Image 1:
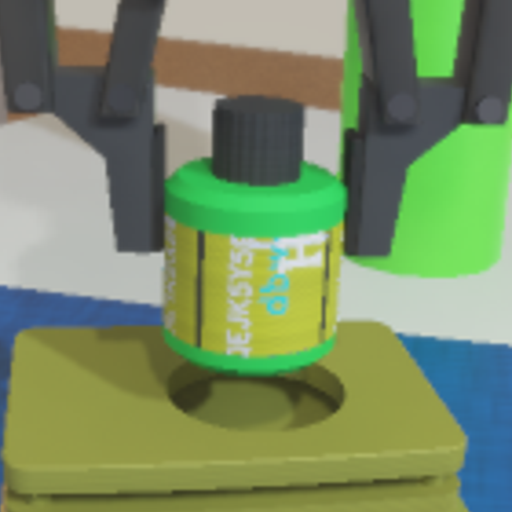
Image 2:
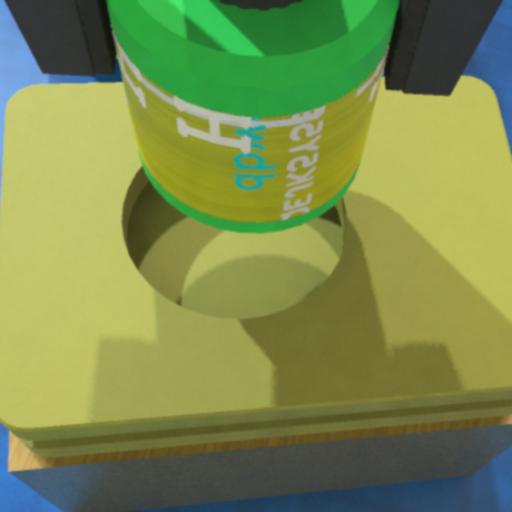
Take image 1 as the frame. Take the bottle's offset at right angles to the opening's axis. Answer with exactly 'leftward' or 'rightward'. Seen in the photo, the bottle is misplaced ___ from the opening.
leftward
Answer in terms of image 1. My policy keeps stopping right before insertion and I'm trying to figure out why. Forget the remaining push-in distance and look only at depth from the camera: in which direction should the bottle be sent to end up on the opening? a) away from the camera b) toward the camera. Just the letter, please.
a
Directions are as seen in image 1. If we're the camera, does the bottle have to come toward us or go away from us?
away from us
